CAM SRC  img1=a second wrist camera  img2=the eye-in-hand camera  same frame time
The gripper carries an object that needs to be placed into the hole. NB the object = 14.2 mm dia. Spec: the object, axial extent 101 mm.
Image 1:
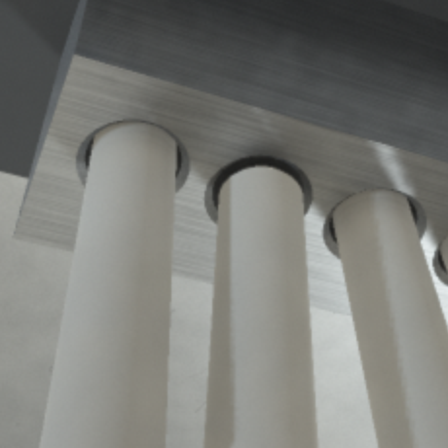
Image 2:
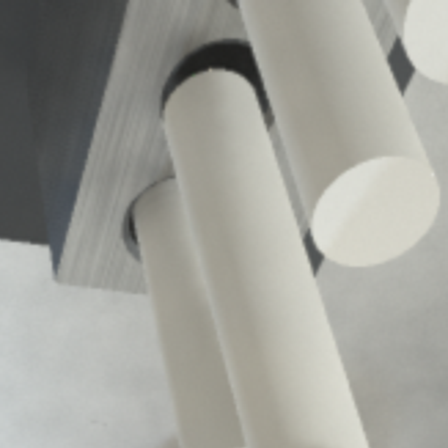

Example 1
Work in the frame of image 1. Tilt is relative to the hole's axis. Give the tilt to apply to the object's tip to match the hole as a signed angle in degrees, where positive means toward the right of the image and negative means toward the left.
-3.8°

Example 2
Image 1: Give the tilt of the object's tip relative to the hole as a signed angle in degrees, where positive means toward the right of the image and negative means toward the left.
+3.8°

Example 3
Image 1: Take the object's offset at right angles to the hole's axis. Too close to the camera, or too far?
Too close.

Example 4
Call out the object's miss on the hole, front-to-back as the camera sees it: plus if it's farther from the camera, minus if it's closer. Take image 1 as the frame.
-2.4 mm

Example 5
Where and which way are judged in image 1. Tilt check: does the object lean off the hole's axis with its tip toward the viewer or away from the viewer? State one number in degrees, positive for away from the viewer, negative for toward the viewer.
-1.0

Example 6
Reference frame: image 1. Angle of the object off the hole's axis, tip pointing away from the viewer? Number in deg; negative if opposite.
-1.0

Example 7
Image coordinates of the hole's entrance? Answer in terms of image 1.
(258, 198)

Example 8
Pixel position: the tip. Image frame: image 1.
(261, 195)

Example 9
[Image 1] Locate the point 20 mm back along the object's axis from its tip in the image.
(261, 288)

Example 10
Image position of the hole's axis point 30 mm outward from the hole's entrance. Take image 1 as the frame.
(271, 341)

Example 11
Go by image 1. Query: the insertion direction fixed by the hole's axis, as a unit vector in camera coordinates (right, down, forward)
[-0.06, -0.51, 0.86]

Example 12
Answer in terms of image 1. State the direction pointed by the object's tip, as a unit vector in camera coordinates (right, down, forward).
[0.00, -0.53, 0.85]

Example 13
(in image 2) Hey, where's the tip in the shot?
(208, 109)

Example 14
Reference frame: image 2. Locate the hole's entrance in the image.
(222, 100)

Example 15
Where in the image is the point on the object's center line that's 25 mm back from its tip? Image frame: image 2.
(243, 227)

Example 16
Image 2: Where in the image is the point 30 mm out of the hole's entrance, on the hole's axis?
(260, 231)

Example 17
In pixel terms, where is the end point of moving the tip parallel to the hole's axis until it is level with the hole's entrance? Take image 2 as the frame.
(206, 101)

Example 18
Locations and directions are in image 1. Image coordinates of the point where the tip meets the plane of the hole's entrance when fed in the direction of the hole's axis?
(260, 187)
